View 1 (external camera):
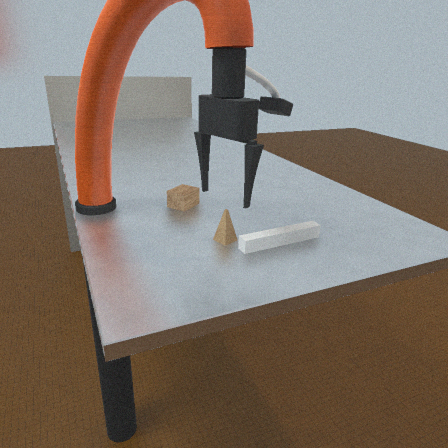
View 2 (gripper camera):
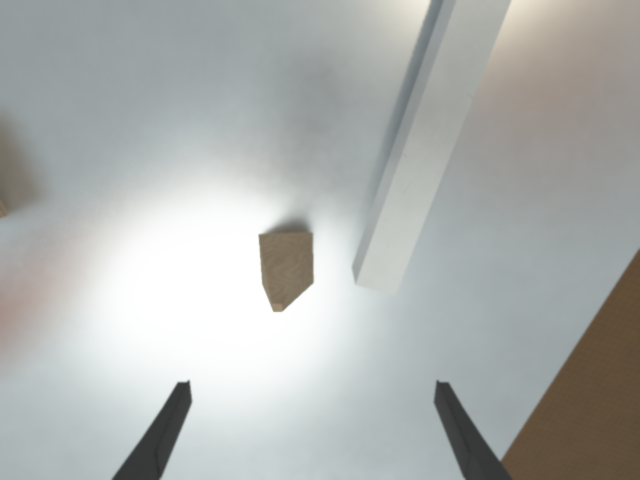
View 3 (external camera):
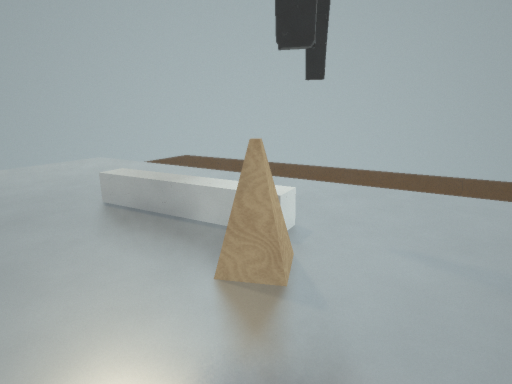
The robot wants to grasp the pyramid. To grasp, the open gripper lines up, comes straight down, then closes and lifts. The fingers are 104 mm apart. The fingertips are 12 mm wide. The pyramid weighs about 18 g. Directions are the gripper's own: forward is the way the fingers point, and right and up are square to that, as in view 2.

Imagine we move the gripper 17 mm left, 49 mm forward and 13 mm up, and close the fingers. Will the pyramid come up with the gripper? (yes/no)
yes
